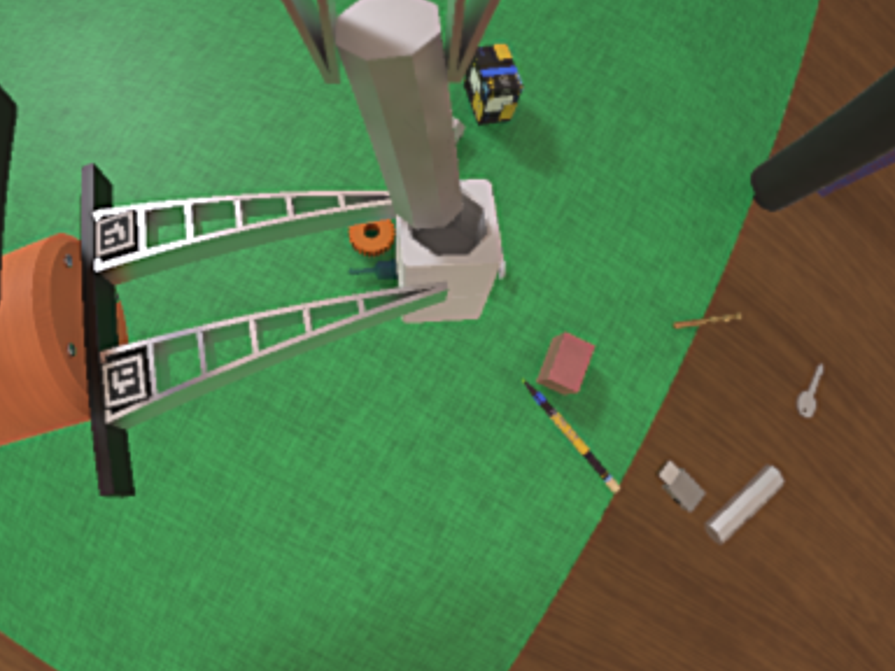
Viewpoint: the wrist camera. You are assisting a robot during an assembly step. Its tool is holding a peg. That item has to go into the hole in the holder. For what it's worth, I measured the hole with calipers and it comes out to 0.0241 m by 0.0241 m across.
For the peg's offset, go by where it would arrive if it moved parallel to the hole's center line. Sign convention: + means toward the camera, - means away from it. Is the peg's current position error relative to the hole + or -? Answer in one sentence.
The error is -.
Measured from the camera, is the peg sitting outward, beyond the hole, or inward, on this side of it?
Outward
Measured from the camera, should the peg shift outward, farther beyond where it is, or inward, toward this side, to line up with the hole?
Inward
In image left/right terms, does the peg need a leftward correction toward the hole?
No
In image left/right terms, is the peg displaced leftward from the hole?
Yes
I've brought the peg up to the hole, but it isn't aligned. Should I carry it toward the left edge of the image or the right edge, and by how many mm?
The right edge, 7.2 mm
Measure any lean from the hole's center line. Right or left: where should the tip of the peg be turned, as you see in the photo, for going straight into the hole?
left
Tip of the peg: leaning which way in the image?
Right
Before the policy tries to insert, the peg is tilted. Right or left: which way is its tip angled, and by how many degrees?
Right, 8 degrees
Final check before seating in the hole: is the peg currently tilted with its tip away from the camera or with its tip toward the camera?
It is tilted with its tip 2° away from the camera.
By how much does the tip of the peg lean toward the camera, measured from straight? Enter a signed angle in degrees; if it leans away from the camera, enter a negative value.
-2°
